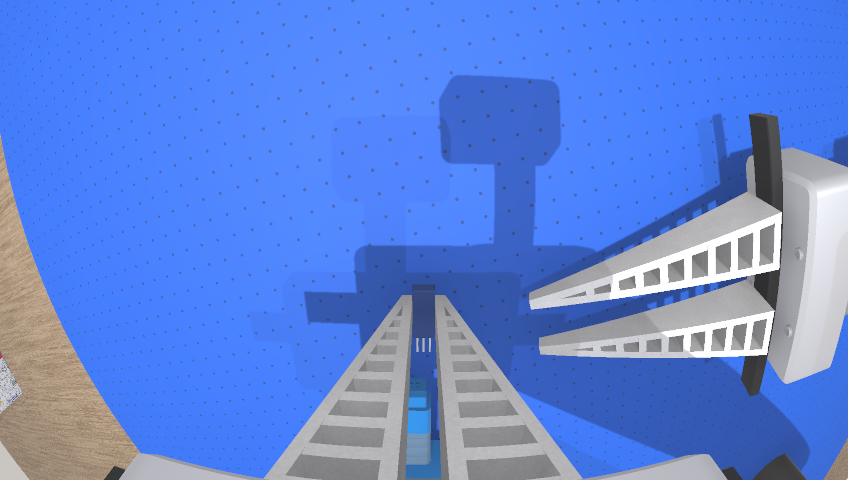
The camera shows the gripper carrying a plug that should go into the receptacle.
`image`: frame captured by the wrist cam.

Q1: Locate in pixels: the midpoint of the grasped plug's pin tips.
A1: [423, 349]
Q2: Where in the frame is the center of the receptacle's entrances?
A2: [411, 384]
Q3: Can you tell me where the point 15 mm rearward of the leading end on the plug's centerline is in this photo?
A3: [423, 318]
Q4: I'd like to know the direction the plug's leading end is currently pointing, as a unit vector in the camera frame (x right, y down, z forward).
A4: [0.00, 0.95, 0.32]
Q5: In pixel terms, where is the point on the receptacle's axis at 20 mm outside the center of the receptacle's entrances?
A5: [411, 344]
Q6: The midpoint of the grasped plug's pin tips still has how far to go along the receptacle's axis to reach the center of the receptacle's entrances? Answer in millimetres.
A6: 11.8 mm
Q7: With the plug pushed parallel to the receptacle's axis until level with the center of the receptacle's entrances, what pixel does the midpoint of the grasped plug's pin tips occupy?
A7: [423, 372]
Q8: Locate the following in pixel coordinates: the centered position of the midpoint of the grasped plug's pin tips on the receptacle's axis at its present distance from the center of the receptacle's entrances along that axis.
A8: [411, 361]
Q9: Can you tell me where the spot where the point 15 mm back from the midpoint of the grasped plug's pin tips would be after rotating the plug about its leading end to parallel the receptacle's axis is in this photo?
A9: [423, 318]
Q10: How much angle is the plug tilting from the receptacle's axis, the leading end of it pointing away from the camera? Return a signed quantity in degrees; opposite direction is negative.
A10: 1
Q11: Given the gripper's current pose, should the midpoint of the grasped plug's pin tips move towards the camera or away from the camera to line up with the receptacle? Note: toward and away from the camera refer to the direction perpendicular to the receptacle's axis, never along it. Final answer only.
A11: towards
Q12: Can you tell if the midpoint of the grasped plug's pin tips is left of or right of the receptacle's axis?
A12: right
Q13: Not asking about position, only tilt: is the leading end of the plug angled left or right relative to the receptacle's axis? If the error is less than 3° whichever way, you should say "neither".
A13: neither
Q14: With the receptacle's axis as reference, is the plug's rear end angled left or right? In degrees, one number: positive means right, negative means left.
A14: 0
